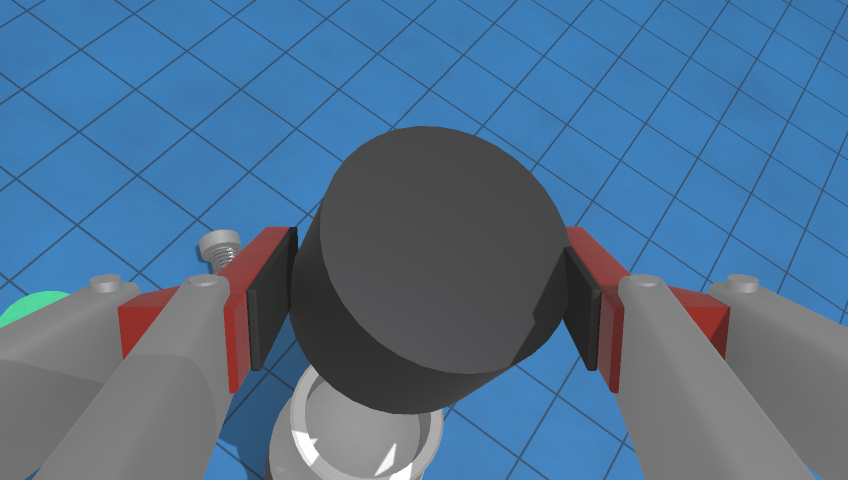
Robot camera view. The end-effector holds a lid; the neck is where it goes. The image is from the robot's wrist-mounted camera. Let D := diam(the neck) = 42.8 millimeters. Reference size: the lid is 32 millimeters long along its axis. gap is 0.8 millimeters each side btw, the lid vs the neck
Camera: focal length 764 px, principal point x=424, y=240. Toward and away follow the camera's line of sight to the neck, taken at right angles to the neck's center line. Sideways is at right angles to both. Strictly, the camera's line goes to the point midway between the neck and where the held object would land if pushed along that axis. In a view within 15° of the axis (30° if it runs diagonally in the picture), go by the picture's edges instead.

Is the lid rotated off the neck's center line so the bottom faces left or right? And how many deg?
Left, 7°

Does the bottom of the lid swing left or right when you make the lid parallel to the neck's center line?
Right

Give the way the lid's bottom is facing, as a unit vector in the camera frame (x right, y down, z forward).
[-0.33, 0.41, 0.85]

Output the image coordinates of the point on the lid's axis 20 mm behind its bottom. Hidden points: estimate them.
x=431, y=266

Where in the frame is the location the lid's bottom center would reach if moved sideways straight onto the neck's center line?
x=412, y=335

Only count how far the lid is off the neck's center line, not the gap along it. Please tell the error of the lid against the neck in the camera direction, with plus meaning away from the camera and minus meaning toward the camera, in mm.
+5.7 mm

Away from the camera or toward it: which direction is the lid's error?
Away from the camera.

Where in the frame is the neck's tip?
x=369, y=413

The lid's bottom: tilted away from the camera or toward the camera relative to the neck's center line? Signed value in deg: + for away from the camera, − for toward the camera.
+1

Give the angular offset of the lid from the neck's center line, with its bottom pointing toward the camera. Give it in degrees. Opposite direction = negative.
-1

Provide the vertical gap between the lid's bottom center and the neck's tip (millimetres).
56.8 mm

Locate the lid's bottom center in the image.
x=400, y=301

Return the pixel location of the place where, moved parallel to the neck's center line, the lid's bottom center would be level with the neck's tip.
x=360, y=386
